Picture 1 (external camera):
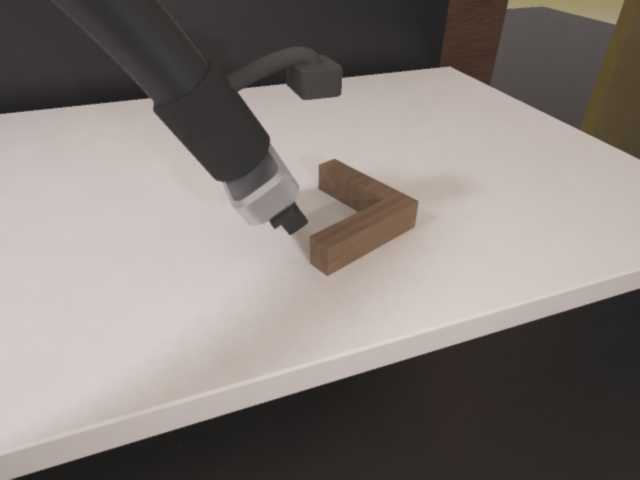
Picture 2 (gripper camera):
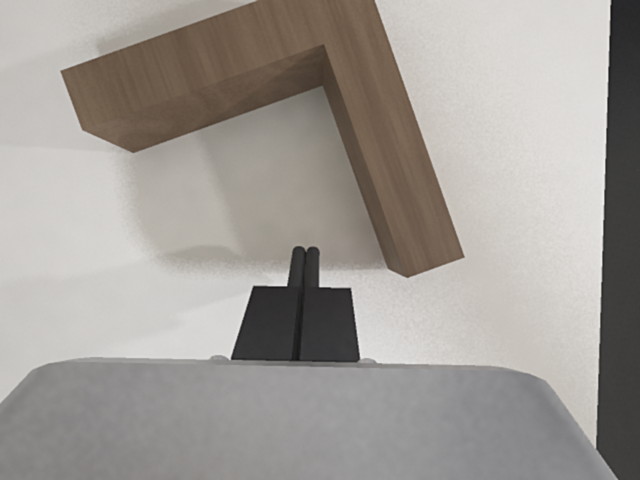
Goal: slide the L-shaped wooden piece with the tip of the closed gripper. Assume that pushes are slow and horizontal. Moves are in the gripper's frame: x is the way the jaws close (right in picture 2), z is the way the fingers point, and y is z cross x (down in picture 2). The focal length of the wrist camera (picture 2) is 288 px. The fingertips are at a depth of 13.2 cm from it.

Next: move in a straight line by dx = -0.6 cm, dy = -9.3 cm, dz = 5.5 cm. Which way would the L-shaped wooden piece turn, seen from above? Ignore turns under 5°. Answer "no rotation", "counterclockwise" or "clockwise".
no rotation

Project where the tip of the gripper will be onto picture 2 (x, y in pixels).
(299, 24)
